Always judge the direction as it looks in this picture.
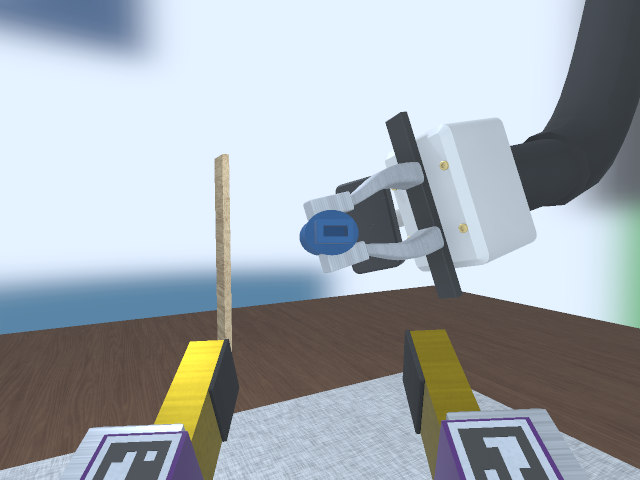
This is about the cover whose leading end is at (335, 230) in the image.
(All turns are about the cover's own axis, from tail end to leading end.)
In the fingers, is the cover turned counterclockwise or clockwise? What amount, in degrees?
16.0° clockwise
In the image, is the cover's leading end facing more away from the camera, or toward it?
toward
